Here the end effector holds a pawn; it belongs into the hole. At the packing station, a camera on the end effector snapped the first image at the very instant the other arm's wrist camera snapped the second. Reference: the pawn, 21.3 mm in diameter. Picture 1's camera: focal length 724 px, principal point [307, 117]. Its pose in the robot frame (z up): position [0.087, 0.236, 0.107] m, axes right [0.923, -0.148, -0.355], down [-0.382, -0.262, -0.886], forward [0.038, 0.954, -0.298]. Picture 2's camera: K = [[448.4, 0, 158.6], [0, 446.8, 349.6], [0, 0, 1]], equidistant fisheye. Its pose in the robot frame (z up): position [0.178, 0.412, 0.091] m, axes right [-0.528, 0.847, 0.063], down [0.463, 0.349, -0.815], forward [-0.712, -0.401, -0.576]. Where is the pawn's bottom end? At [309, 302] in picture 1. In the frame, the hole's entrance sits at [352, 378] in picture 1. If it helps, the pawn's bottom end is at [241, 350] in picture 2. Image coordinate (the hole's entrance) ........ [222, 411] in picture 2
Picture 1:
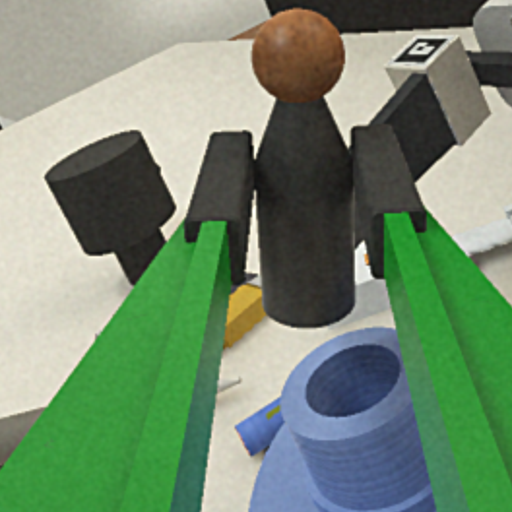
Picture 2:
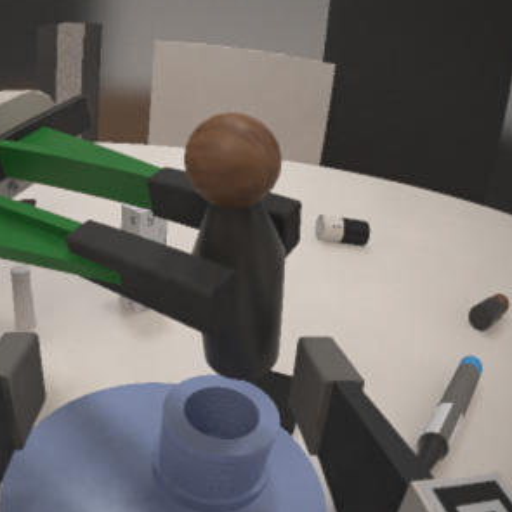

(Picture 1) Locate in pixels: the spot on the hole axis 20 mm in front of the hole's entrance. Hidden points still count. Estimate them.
[322, 310]
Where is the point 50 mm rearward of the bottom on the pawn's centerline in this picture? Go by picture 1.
[299, 91]
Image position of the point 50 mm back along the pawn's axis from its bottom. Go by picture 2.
[235, 192]
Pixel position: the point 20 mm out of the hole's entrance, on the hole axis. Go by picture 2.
[232, 359]
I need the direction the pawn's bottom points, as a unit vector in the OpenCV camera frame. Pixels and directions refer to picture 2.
[0.15, 0.65, 0.75]
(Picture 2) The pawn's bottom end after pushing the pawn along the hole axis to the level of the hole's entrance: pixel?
[229, 409]
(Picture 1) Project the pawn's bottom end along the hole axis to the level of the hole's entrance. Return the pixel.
[342, 378]
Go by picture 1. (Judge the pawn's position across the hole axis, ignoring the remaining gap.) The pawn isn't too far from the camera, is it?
Yes, it is.
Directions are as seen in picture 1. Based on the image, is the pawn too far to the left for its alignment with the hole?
Yes
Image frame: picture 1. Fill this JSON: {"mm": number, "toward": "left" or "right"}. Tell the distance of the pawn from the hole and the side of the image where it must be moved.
{"mm": 2, "toward": "right"}
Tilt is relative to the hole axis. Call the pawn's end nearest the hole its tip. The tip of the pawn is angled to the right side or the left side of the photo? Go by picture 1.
It is angled to the left side.
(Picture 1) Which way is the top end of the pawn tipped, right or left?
It's tipped right.
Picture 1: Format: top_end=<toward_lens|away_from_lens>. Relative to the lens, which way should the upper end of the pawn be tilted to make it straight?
top_end=away_from_lens
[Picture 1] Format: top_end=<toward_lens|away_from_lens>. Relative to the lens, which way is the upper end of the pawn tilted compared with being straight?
top_end=toward_lens
